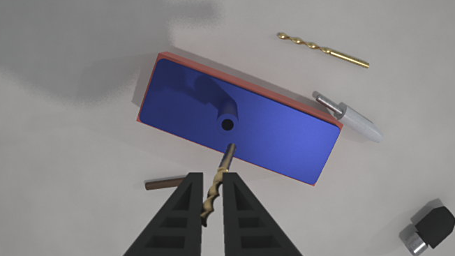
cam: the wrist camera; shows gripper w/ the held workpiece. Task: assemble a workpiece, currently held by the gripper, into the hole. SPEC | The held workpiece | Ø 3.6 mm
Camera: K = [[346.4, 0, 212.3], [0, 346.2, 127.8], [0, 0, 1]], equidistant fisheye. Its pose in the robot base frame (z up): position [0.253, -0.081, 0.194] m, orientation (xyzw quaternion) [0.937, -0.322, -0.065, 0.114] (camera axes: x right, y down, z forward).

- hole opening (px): (227, 124)
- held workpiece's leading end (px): (231, 147)
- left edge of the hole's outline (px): (221, 124)
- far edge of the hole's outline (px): (227, 130)
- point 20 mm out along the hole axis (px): (227, 139)
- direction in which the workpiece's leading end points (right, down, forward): [0.18, -0.27, 0.95]

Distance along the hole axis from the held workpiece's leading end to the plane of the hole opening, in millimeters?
Hard to tell from nearly end-on: probably 0 to 5 mm. A side view would help.
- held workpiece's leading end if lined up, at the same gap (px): (227, 126)
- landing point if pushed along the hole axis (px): (231, 145)

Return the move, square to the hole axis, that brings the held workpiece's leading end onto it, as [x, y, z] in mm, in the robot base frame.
[3.8, 7.7, 0.0]

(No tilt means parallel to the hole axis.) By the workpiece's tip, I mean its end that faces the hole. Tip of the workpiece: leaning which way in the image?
Right

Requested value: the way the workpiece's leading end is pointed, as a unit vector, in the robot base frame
[0.12, -0.06, -0.99]

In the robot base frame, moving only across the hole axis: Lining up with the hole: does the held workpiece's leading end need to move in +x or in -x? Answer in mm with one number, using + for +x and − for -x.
+4

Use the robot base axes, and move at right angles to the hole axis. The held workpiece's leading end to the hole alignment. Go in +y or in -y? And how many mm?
8 mm +y

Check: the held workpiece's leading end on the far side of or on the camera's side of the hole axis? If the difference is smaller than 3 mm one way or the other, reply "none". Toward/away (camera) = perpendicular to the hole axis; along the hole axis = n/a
far side

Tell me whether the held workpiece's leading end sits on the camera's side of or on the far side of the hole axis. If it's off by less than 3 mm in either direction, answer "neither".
far side

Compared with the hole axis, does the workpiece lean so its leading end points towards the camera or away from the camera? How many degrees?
1° towards
